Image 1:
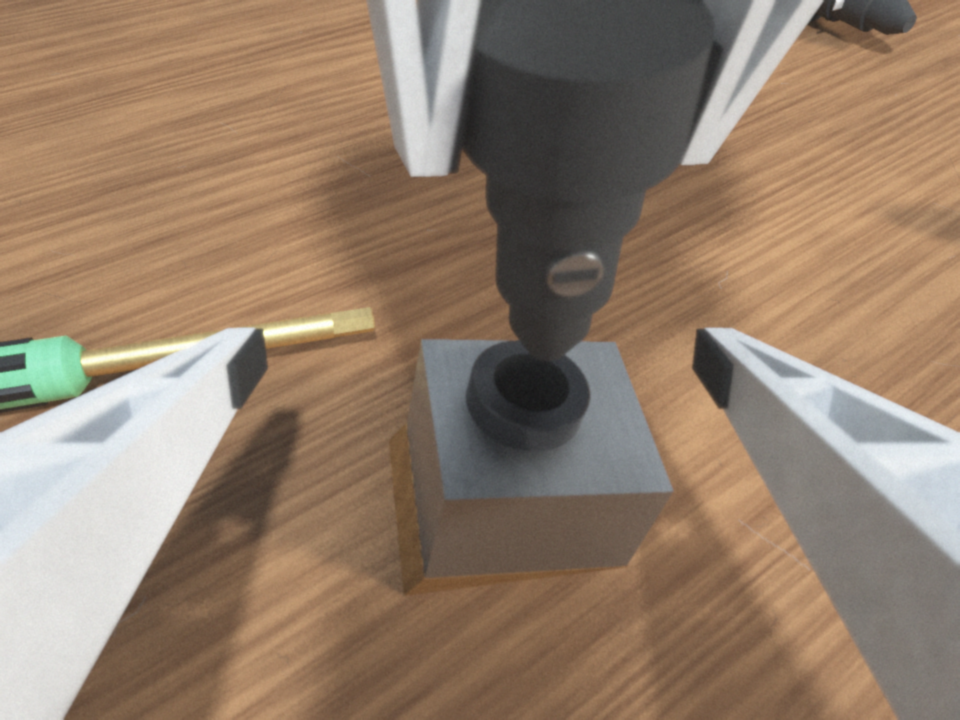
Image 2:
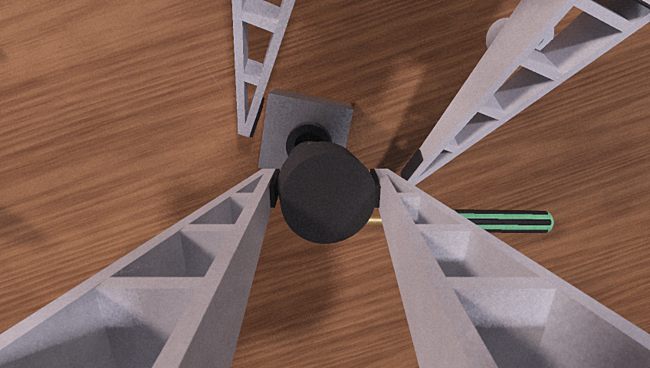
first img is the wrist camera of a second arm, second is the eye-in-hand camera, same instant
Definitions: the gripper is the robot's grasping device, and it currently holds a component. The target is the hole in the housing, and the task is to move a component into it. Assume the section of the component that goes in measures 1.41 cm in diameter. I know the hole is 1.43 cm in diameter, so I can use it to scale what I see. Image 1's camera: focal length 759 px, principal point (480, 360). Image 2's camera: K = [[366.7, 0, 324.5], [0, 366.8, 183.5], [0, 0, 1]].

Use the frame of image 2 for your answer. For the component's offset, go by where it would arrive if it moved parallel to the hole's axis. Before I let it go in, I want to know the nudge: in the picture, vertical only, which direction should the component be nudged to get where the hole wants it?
Up
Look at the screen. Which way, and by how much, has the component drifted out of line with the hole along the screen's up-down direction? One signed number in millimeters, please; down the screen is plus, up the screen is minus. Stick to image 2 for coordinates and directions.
+1.4 mm
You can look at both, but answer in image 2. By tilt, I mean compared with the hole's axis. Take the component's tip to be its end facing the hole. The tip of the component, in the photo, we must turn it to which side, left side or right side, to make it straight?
right
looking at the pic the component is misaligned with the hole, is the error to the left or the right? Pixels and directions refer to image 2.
to the left
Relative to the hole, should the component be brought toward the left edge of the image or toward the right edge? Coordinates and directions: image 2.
It should be brought toward the right edge.
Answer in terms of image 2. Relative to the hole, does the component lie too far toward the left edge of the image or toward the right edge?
It lies too far toward the left edge.
